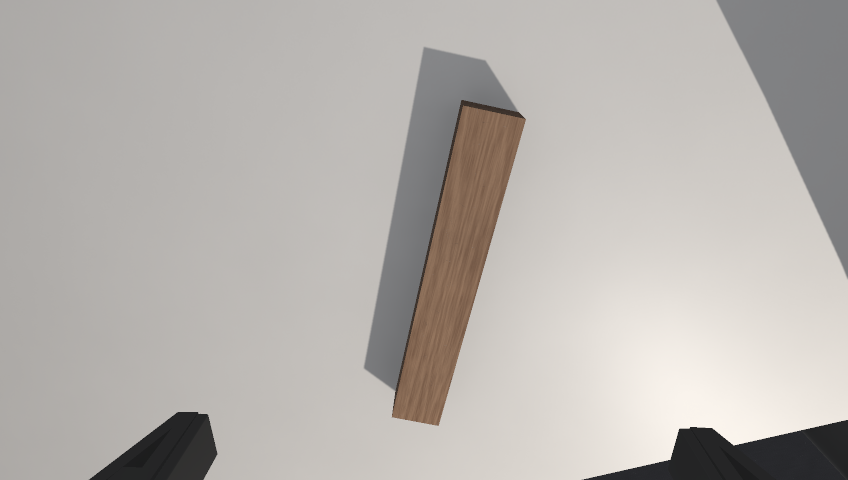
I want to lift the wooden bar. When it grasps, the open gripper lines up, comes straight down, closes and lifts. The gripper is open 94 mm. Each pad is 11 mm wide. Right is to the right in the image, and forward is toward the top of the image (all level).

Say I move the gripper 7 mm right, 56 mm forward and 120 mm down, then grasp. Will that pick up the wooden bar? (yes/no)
no
